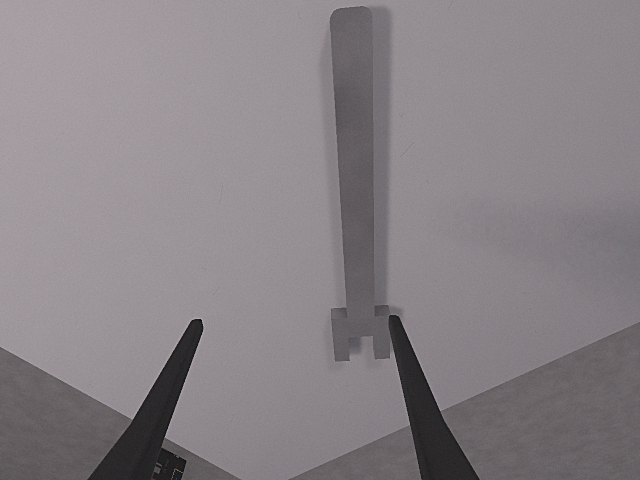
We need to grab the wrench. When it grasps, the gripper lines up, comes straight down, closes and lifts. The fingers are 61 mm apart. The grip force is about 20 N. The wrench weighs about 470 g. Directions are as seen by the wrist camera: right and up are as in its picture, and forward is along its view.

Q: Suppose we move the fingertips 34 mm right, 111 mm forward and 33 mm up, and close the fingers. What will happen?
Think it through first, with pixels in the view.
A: Open fingertips: [312, 231] and [409, 229]
Their height above the table: 8 mm
Way in: clear.
The fingers overlap it by 3 mm from their tips.
Width at the pads: 19 mm
Once gripped, the pads press on it head-on.
Weight: about 470 g
Center of mass: [357, 240], 9 mm horizontally from the middle of where it's gripped
The pads can hold that.
Answer: It's held firmly, and lifts cleanly.
